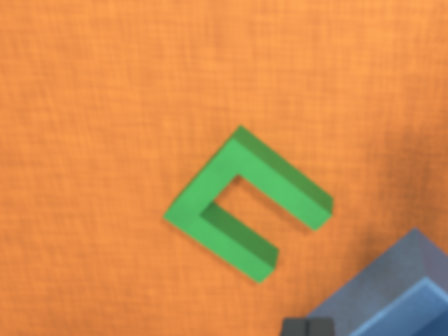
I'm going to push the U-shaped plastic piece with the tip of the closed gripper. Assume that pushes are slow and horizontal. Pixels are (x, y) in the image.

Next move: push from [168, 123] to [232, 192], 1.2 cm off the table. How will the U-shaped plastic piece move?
It slides along with almost no turn.
